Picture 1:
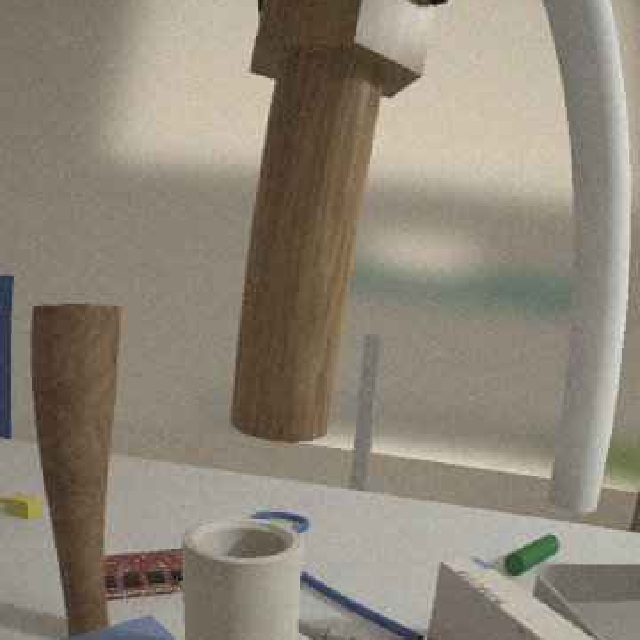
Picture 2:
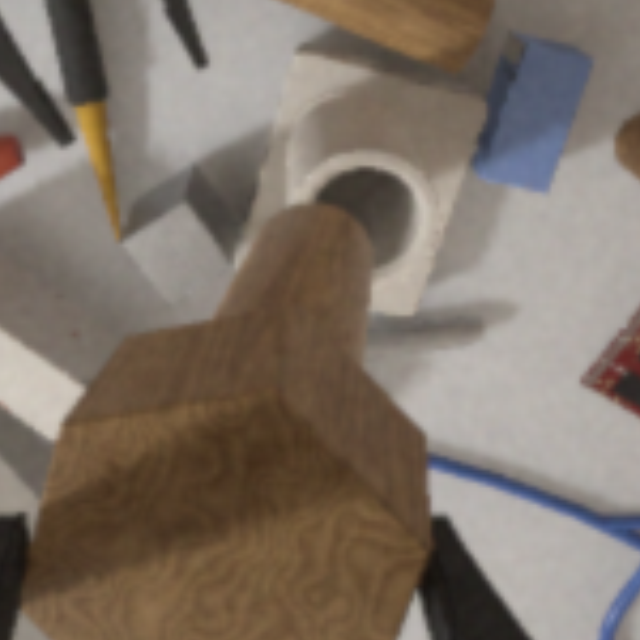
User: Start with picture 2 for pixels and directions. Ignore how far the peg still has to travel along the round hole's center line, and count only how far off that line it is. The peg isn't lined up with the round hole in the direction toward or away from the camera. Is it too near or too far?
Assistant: Too near
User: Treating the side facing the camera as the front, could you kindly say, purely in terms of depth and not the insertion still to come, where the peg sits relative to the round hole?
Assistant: In front of it
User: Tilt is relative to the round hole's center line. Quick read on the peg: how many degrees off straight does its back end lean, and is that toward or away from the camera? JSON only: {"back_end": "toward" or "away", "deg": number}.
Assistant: {"back_end": "toward", "deg": 7}
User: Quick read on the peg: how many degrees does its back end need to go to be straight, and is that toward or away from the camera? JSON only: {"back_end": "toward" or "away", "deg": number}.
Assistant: {"back_end": "away", "deg": 7}
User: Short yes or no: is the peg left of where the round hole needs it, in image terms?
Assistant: Yes
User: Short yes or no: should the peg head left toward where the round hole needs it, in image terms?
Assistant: No
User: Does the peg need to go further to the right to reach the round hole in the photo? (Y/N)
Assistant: Y
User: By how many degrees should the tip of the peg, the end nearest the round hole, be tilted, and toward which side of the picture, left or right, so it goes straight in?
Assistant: 6° to the left
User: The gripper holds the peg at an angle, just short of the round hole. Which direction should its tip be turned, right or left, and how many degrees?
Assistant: Left, 6 degrees
